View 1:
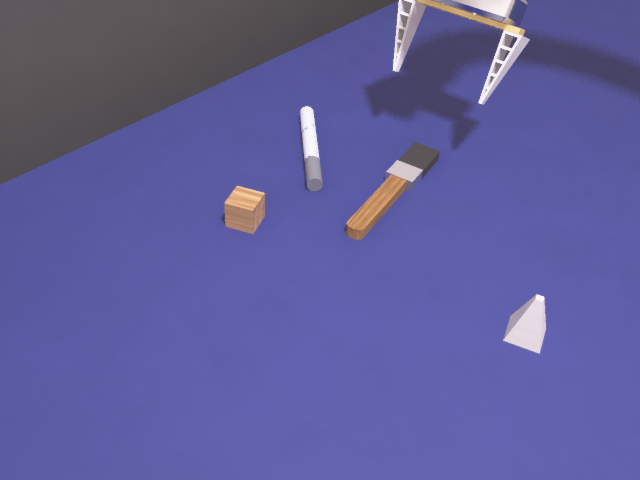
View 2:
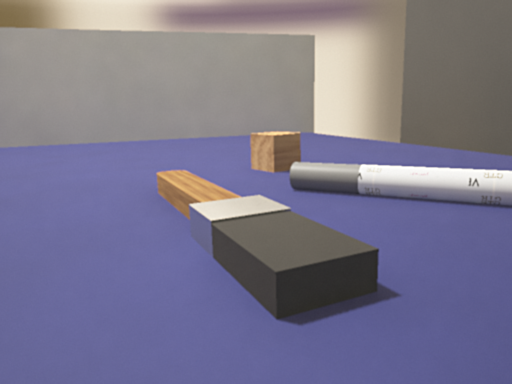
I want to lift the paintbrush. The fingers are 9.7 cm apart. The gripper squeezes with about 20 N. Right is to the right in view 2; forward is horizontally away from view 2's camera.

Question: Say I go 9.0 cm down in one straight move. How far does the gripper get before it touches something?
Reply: About 8.3 cm
